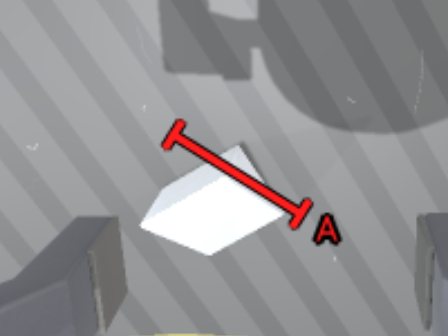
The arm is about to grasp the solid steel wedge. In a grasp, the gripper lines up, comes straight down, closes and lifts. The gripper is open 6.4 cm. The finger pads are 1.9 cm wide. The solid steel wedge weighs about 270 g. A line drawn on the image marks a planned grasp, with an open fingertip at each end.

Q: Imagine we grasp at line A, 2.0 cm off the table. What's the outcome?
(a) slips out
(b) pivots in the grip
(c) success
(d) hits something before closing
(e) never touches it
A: b
